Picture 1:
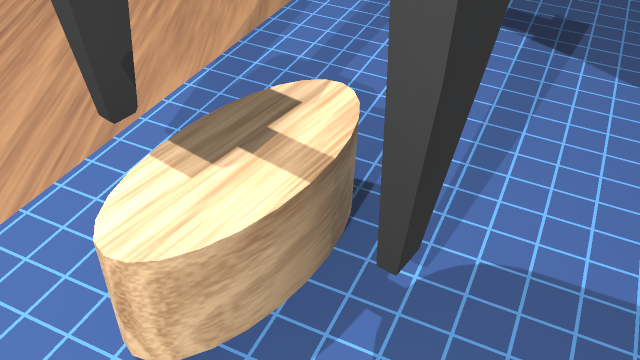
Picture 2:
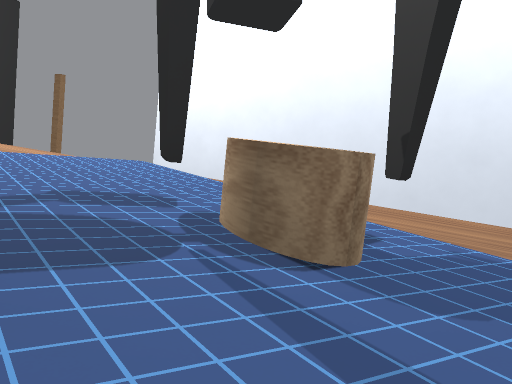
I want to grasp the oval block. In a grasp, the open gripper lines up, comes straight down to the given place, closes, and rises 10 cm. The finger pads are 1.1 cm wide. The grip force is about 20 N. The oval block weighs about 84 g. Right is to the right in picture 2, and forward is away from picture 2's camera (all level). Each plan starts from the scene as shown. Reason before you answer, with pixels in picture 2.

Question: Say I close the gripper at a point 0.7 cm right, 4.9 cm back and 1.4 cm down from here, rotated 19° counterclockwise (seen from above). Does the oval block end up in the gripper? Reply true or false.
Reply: Open fingertips: [196, 234] and [404, 220]
Their height above the table: 1.4 cm
Way in: clear.
The fingers overlap it by 2.6 cm from their tips.
They meet a corner or a slope.
That's too steep for friction to hold.
Answer: false

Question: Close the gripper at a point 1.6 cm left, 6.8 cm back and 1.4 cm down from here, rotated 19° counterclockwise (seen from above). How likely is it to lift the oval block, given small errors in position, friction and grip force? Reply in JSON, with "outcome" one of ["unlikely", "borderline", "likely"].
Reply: Open fingertips: [83, 240] and [358, 222]
Their height above the table: 1.4 cm
Way in: a finger hits the oval block at [364, 152].
Answer: {"outcome": "unlikely"}

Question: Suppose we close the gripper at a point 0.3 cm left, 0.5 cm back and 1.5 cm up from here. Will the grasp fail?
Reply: Open fingertips: [171, 121] and [392, 146]
Their height above the table: 4.3 cm
Way in: clear.
Between the pads: nothing. They close 0.4 cm short of it.
Answer: Yes.
